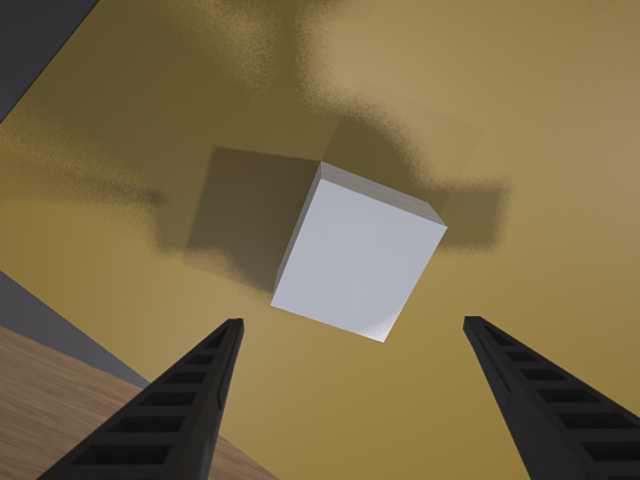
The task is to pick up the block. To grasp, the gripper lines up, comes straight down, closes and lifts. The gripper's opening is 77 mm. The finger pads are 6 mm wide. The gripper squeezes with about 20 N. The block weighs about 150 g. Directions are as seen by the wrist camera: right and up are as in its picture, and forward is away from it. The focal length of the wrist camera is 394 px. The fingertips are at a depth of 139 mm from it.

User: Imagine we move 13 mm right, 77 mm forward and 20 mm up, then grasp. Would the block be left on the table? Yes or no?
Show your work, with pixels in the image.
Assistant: Open fingertips: (294, 258) and (435, 256)
Their height above the table: 13 mm
Way in: a finger hits the block at (291, 283).
Answer: Yes
